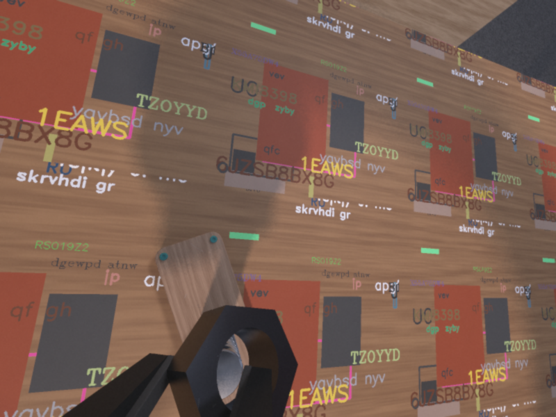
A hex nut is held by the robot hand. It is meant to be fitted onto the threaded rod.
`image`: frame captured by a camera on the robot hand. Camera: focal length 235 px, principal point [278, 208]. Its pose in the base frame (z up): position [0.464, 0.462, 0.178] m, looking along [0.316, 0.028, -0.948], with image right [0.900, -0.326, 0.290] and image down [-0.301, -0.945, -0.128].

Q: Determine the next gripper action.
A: Tilt the hex nut's back end 25.5° to the left and 17.4° away from the viewer, pivoting on its leading end. Move the hex nut 1.5 mm to the left and 12.3 mm away from the viewer. Then guide it straight on.
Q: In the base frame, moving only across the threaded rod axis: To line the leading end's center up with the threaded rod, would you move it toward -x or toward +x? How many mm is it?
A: 4.0 mm -x
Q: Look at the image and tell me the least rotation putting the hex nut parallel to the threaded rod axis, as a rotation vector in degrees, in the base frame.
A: [11, -29, 0]
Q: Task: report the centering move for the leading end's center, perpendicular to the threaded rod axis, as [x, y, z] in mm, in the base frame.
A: [-4.0, -11.8, 0.0]
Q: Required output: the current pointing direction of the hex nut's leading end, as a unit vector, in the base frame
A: [-0.48, -0.18, -0.86]
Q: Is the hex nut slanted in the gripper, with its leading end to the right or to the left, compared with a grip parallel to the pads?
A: Left
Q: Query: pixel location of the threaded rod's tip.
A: [219, 375]
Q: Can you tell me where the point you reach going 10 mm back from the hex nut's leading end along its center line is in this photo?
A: [237, 367]
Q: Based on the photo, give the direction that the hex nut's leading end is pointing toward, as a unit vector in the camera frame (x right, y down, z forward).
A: [-0.62, 0.42, 0.66]
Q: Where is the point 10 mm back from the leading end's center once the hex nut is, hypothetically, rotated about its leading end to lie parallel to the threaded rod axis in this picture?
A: [224, 383]
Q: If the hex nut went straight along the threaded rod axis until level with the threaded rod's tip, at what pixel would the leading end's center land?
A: [219, 342]
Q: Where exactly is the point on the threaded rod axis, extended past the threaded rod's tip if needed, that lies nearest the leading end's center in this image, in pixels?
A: [222, 407]
